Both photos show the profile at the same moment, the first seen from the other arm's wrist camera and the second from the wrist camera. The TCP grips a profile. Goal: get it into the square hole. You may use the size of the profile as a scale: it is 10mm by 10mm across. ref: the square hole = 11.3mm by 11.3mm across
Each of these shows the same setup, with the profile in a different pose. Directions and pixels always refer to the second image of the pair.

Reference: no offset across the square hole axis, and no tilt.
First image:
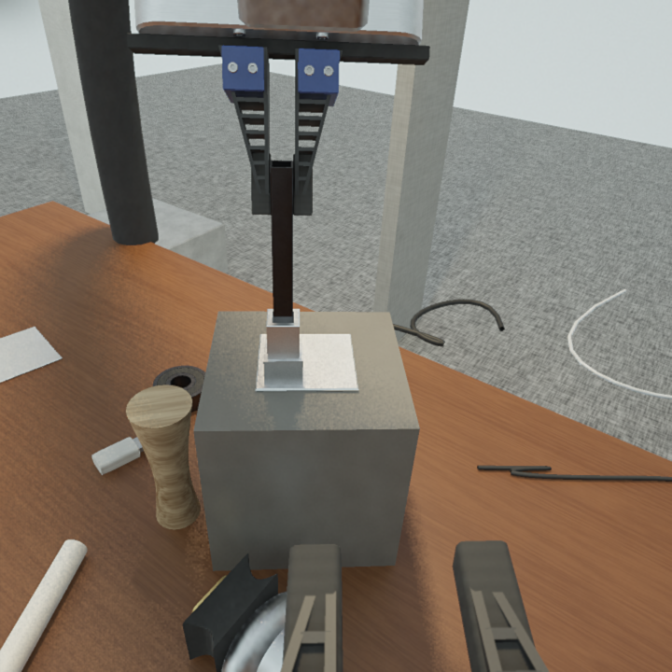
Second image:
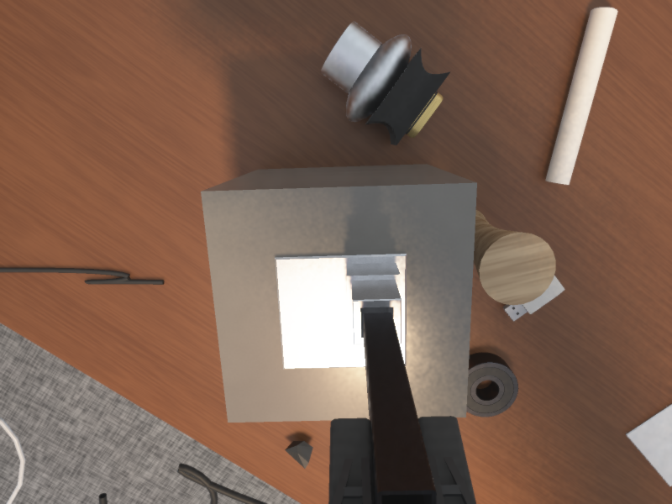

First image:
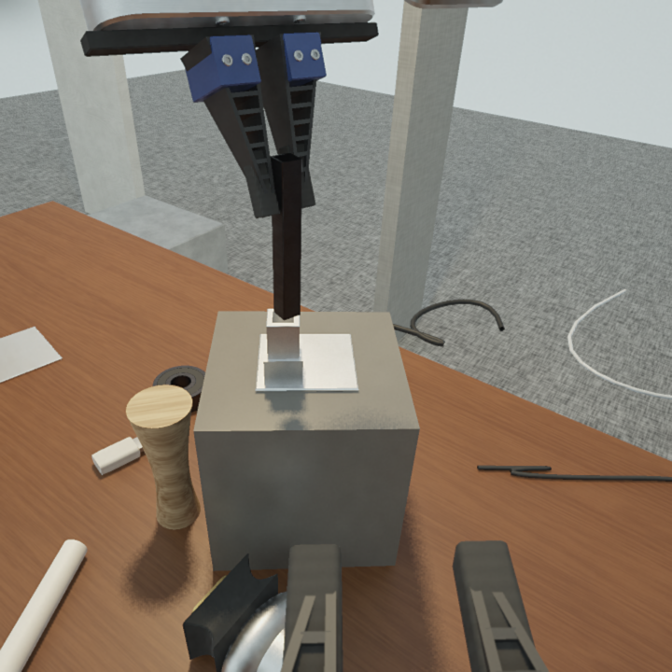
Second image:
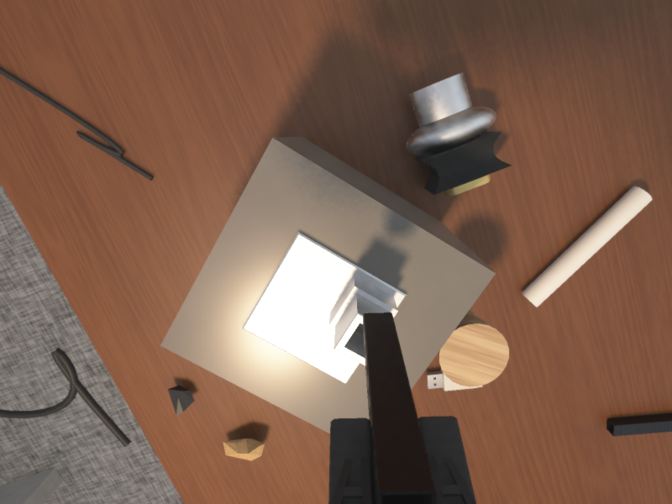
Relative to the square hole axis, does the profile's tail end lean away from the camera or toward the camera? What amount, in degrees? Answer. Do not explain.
0 degrees
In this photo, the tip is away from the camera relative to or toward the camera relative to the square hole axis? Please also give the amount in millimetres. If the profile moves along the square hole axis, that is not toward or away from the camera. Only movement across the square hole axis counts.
10.0 mm toward
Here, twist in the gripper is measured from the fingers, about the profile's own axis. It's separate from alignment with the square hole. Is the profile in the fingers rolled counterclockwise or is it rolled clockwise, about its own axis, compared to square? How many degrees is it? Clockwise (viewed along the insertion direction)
0 degrees
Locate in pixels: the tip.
[377, 326]
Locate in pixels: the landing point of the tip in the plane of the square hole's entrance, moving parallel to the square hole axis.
[376, 315]

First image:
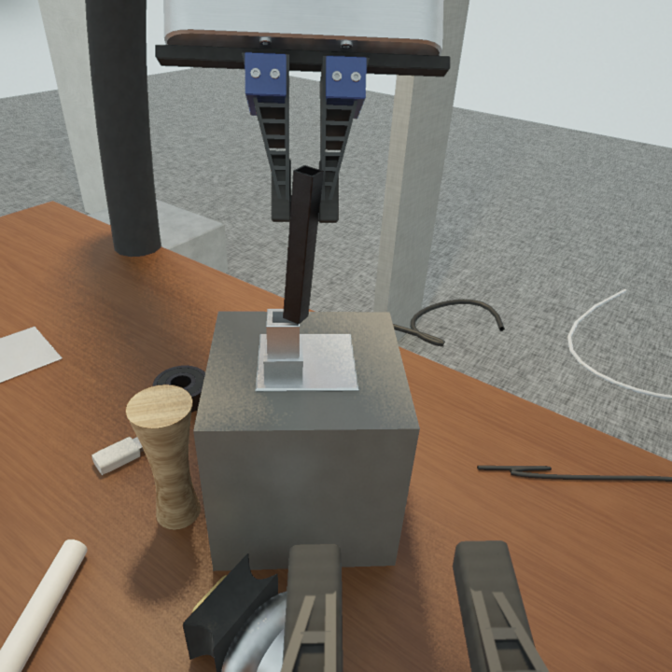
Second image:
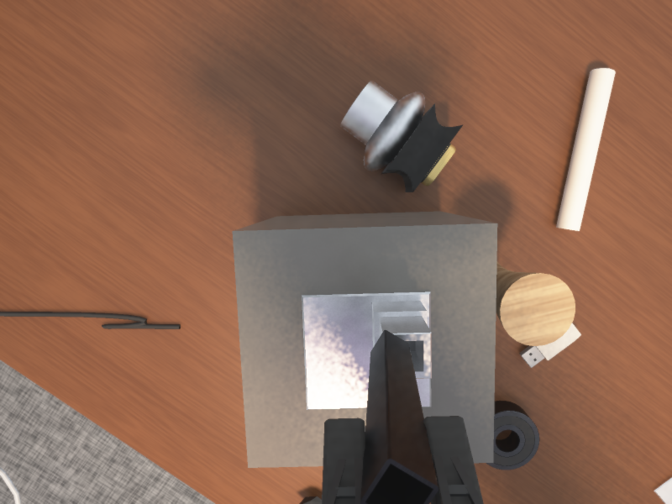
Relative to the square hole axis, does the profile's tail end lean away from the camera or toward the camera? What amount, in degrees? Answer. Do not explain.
3 degrees toward
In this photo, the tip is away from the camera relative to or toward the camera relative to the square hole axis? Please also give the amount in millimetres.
5.7 mm toward
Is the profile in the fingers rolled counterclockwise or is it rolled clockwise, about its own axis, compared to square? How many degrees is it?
32 degrees clockwise
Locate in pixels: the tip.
[389, 348]
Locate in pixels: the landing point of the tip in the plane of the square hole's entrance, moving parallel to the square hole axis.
[389, 345]

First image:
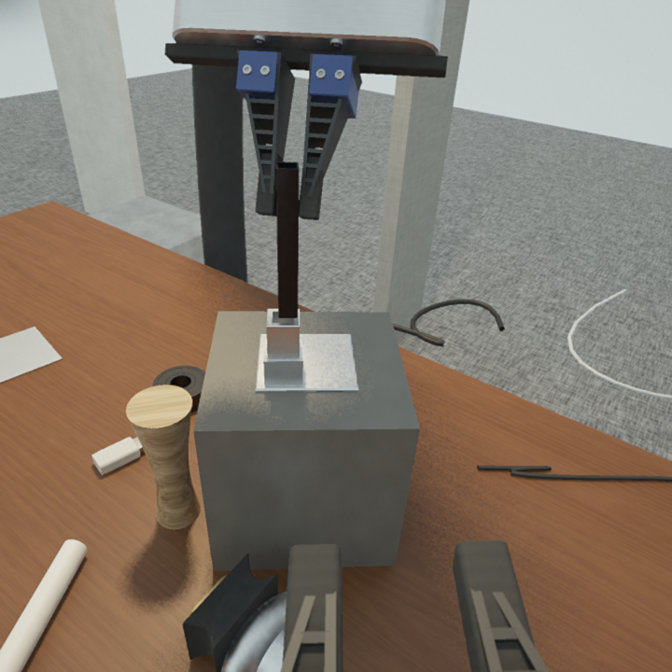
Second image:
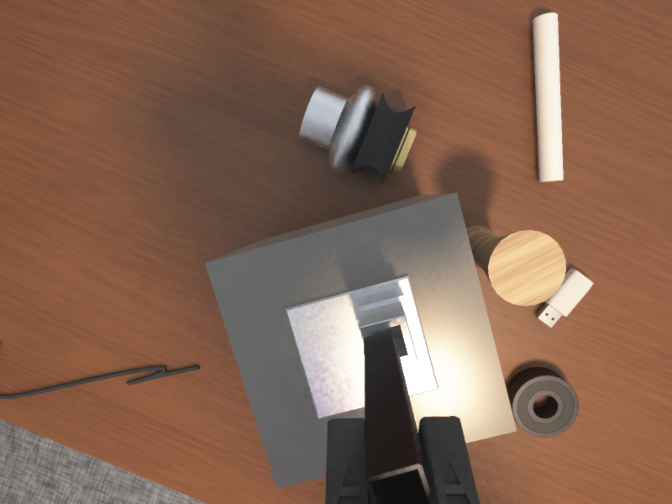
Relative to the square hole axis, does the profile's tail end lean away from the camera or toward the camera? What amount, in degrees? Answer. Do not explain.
0 degrees
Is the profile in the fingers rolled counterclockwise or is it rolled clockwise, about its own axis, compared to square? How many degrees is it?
17 degrees counterclockwise
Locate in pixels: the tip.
[381, 346]
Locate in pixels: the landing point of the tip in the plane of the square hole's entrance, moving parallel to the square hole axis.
[381, 344]
